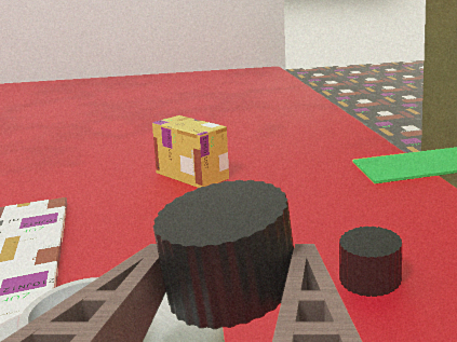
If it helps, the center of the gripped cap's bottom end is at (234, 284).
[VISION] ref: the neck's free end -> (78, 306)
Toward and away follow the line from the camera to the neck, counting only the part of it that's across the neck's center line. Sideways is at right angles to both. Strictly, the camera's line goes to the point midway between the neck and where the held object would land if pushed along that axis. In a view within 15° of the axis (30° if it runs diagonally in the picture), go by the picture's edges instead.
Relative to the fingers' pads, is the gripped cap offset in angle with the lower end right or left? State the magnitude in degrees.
right, 4.8°
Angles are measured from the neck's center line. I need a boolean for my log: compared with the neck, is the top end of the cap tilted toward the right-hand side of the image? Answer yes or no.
no
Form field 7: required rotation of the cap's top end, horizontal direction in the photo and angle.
Right, 5.8°
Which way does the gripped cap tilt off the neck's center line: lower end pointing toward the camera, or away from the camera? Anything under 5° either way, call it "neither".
neither
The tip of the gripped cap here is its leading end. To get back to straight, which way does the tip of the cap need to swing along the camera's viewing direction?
Toward the camera
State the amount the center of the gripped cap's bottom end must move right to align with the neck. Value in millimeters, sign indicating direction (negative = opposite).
-36.5
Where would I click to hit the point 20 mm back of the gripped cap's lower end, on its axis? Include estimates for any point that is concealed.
(222, 213)
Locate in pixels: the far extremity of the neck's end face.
(82, 279)
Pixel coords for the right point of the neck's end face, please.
(133, 294)
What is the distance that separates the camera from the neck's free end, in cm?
15.7 cm
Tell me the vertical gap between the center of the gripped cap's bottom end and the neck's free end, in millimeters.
3.9 mm
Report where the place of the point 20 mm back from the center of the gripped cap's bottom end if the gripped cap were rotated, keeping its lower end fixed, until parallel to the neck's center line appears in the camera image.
(230, 210)
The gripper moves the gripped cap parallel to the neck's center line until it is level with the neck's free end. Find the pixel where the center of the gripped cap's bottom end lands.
(234, 297)
